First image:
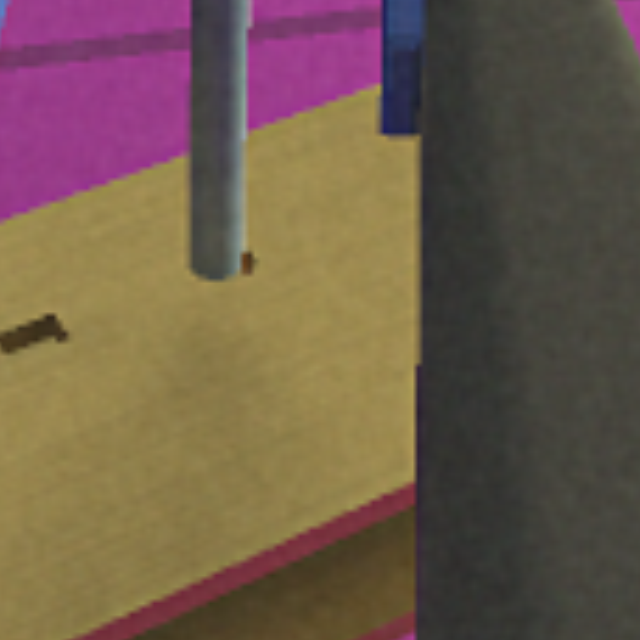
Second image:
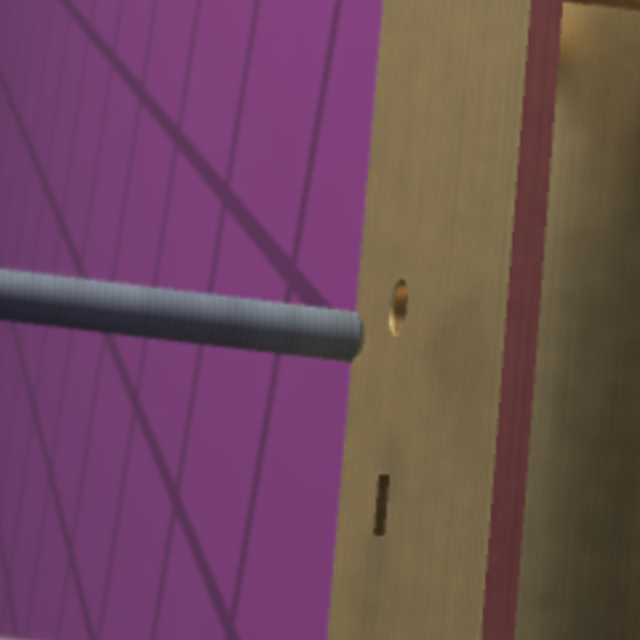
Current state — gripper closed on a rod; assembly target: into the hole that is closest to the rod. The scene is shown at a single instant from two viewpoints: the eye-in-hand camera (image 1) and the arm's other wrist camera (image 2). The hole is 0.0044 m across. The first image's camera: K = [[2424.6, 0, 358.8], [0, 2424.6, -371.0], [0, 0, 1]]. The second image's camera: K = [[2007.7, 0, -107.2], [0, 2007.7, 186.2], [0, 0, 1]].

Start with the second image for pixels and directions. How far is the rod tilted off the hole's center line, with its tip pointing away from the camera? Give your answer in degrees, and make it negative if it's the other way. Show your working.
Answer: If it were straight, the rod would be seen about 75° from end-on
It's seen about 75° from end-on
Its rear end leans 75 - 75 = 0°
Answer: 0
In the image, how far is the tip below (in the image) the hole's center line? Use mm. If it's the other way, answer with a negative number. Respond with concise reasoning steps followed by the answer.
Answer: Tip at (358,338), hole at (398,307)
Gap along the axis ≈ 4.2 mm
Pushed straight in, it lands at (410,344)
Its miss has a component of 35.2 px toward the bottom of the picture
Scale that way ≈ 12.3 px/mm
Offset = 35.2 / 12.3 = 2.9 mm
Answer: +2.9
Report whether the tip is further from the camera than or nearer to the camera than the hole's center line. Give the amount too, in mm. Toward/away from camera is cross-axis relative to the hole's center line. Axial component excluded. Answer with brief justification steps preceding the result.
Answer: The second image: tip at (358,338), hole at (398,307)
The first image: tip at (214,267), hole at (223,262)
Let g be the gap along the axis, d the offset away from the second image's camera, and s the offset downward in the second image
s ≈ 2.9 mm
In the second image it looks 2.8 mm out along the axis: 0.96 g + 0.28 d = 2.8
In the first image it looks -0.7 mm across the axis (right is positive): -0.43 d - 0.9 s = -0.7
Solving: g = 4.2 mm, d = -4.4 mm
Answer: 4.4 mm nearer
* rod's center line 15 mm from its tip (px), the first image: (217,104)
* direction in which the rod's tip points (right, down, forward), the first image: [-0.04, 0.89, 0.45]
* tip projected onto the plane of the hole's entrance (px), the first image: (214,310)
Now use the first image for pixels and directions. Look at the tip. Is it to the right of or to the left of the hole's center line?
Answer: left
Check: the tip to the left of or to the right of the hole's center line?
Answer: left
